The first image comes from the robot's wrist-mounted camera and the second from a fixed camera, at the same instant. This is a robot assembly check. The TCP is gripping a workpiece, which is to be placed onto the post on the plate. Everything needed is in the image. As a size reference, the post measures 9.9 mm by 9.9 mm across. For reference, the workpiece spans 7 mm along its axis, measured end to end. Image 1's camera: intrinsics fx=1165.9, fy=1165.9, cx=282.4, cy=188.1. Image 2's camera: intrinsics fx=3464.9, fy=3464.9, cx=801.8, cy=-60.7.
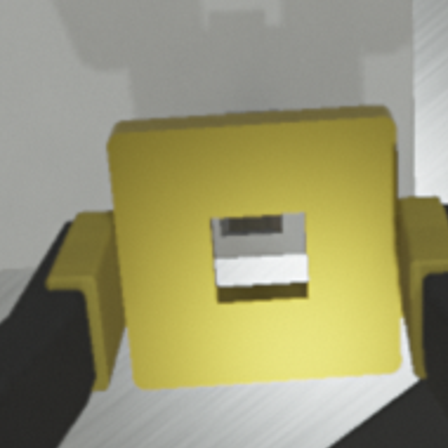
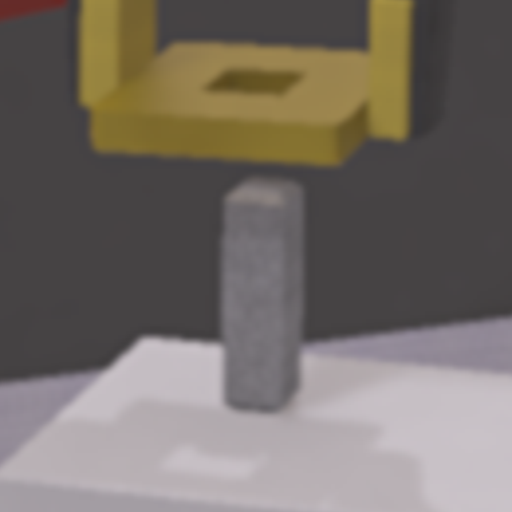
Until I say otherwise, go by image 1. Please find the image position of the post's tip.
[249, 210]
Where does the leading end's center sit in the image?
[259, 241]
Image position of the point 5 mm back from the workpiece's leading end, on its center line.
[260, 254]
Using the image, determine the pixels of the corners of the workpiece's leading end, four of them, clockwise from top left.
[109, 120], [391, 102], [397, 353], [137, 369]
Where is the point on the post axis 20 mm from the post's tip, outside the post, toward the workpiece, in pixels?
[245, 264]
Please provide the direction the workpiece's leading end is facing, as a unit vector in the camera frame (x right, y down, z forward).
[-0.03, -0.34, 0.94]
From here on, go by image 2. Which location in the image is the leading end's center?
[255, 121]
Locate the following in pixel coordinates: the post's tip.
[264, 185]
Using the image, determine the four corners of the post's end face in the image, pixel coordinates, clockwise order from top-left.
[236, 189], [250, 177], [291, 181], [277, 192]
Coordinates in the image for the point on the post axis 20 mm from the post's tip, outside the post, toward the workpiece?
[264, 63]
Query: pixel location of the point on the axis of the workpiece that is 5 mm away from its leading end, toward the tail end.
[255, 91]
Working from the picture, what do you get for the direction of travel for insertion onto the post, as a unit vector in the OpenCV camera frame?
[-0.04, 0.97, 0.22]
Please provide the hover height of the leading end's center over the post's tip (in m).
0.0101 m
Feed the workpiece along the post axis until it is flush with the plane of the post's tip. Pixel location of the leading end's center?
[255, 182]
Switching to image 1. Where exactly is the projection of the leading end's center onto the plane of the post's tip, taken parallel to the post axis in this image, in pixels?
[260, 215]
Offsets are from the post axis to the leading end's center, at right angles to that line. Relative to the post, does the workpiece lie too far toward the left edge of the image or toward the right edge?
It lies too far toward the right edge.
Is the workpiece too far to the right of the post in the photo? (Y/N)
Y
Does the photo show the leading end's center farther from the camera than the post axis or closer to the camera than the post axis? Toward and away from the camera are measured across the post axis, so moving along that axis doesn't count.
farther
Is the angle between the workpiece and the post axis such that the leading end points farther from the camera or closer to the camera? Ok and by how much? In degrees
farther, 1 degree
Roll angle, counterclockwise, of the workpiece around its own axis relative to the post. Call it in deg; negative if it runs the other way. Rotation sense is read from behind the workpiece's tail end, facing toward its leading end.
0
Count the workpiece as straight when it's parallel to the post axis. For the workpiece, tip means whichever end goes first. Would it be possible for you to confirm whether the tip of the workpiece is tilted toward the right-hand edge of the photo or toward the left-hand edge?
It is tilted toward the left-hand edge.
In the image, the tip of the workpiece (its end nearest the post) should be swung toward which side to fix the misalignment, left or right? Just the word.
right
